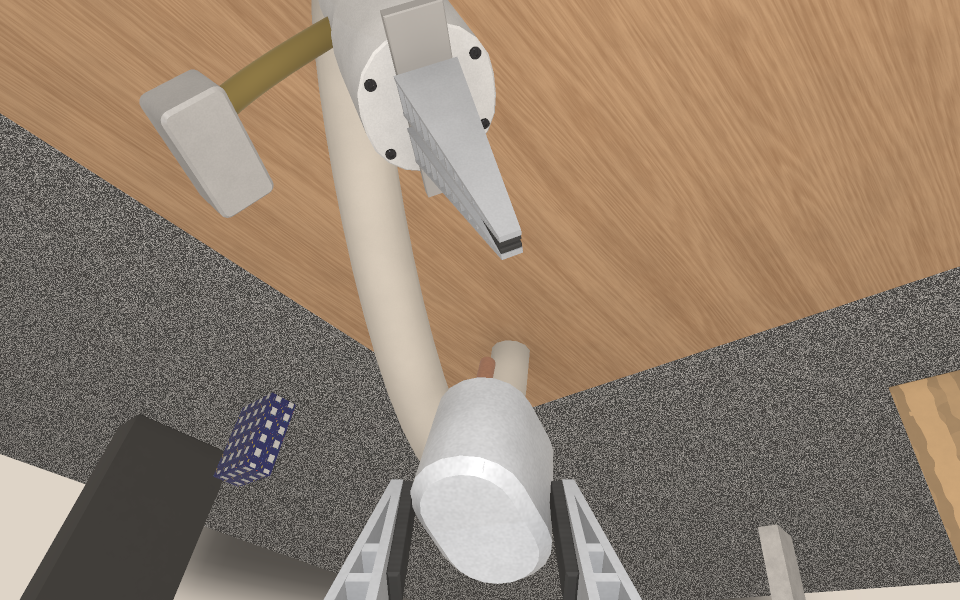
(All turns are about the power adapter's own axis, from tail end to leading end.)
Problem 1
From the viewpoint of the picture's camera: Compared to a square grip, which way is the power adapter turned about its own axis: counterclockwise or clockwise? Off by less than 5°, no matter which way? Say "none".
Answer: Counterclockwise

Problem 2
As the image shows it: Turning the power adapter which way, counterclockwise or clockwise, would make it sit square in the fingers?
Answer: Clockwise
